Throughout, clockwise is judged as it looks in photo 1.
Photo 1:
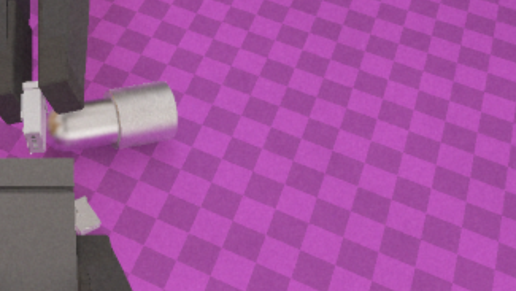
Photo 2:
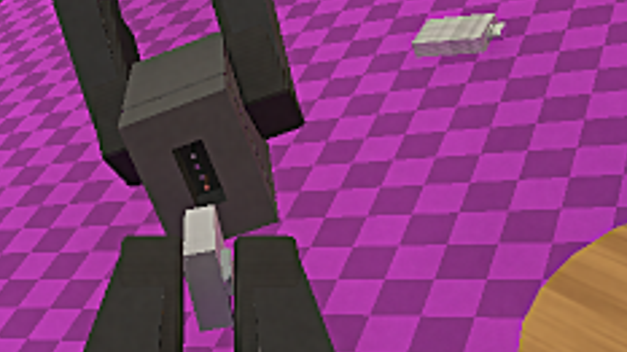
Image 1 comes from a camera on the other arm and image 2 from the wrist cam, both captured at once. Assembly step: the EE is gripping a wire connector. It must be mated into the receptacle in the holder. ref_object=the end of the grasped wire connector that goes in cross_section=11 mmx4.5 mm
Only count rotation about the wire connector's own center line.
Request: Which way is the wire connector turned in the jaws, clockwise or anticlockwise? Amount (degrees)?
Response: Clockwise, 13°
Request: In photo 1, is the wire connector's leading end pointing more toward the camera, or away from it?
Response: Toward
